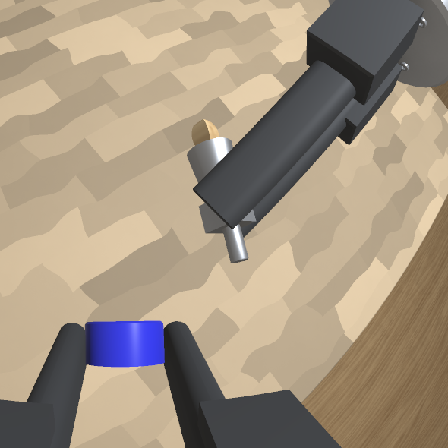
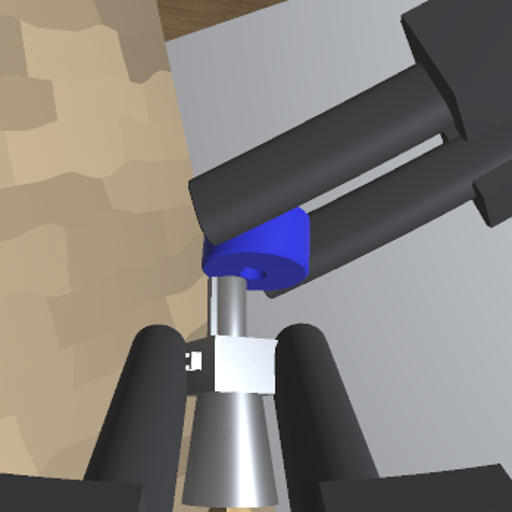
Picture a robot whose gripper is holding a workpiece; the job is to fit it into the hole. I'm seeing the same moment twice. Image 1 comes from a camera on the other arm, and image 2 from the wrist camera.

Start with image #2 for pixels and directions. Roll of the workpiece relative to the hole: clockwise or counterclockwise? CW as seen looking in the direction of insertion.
Counterclockwise
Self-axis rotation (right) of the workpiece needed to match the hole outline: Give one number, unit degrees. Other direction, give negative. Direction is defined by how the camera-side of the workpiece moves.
+37
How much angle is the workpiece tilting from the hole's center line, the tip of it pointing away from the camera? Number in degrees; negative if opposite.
-8
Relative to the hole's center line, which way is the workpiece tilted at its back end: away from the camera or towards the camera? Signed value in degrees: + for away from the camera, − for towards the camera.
+8
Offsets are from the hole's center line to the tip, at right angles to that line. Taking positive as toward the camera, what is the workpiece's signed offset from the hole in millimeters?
+45.4 mm
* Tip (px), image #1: x=239, y=261
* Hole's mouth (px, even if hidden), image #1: x=121, y=322
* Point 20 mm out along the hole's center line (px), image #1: x=121, y=271
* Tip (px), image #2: x=229, y=279
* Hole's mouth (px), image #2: x=253, y=274
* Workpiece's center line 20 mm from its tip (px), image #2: x=229, y=374
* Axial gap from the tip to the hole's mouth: 20.0 mm
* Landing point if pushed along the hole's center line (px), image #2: x=235, y=195
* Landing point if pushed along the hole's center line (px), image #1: x=244, y=314
